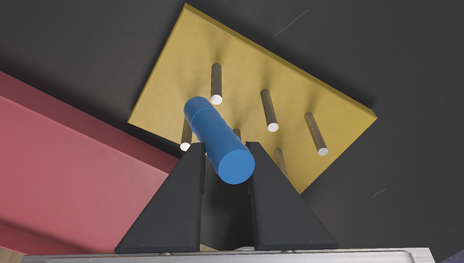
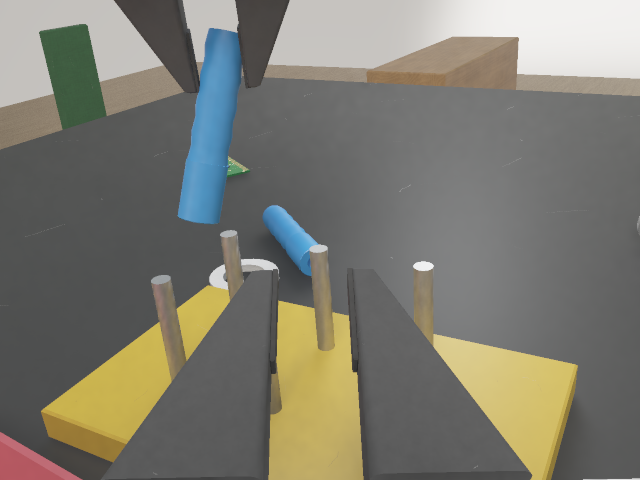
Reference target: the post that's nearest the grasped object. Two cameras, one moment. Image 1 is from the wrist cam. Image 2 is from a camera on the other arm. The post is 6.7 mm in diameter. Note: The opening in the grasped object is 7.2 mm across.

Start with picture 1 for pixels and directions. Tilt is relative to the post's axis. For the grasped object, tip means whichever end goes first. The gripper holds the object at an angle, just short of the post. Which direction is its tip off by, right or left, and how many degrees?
Left, 14 degrees

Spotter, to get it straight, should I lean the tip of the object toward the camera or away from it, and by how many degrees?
Toward the camera, 16°

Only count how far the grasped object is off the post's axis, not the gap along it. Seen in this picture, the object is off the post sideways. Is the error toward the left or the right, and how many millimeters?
Toward the left, 10 mm

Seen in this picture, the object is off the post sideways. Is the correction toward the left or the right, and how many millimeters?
Toward the right, 10 mm

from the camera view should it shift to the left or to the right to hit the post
to the right

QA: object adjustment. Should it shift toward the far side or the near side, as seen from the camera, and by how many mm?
Near side, 3 mm

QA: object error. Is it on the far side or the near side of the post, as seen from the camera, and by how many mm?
Far side, 3 mm
